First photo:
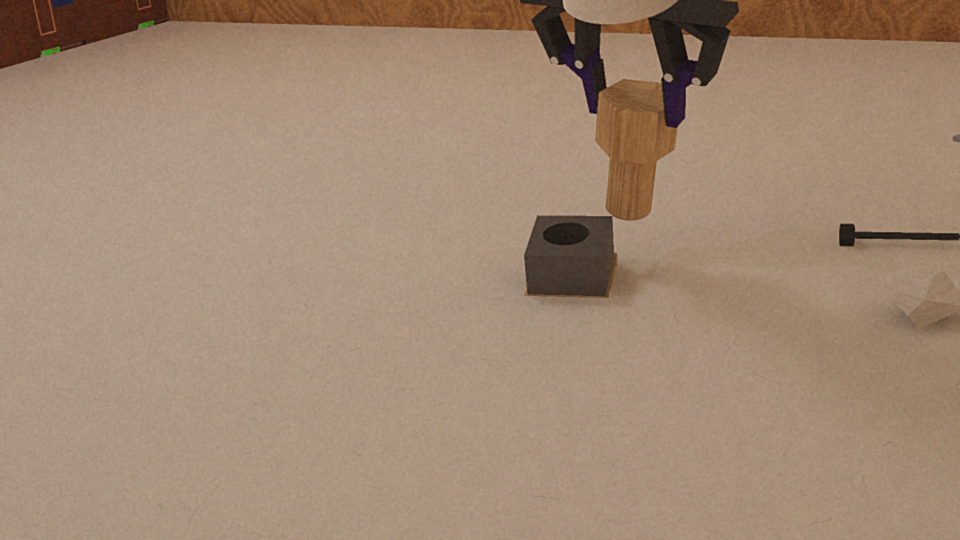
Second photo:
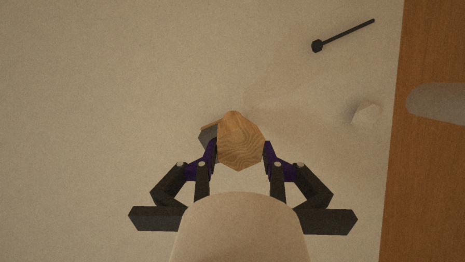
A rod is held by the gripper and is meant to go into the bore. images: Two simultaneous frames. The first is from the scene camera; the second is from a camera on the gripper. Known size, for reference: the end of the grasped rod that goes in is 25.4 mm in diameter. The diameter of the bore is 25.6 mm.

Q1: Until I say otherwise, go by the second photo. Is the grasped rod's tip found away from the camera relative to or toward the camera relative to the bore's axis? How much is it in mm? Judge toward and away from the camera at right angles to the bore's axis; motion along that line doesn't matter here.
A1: toward, 38.6 mm
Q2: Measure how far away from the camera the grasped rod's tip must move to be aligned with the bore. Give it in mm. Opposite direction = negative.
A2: 38.6
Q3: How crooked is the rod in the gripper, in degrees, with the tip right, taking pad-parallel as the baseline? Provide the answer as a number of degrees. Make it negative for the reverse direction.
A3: -7
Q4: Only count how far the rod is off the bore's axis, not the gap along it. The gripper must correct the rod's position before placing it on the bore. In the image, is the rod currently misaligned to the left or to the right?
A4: To the right
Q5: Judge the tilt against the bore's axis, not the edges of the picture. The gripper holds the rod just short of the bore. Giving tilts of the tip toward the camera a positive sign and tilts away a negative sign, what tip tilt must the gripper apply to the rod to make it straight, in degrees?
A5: +2°
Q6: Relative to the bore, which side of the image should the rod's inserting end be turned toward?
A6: Right
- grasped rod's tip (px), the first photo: (628, 210)
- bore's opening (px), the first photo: (566, 233)
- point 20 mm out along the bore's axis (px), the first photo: (563, 201)
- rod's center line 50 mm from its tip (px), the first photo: (636, 130)
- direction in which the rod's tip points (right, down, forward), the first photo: [-0.01, 0.82, 0.57]
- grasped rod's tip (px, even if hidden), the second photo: (232, 120)
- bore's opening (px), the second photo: (218, 145)
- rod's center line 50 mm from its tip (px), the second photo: (237, 139)
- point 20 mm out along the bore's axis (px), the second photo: (216, 154)
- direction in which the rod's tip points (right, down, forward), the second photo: [-0.09, -0.40, 0.91]
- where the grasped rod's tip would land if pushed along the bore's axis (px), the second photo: (232, 119)
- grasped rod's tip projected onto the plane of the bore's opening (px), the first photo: (628, 212)
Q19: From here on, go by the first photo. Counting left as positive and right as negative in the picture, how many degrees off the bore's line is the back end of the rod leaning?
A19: -6°
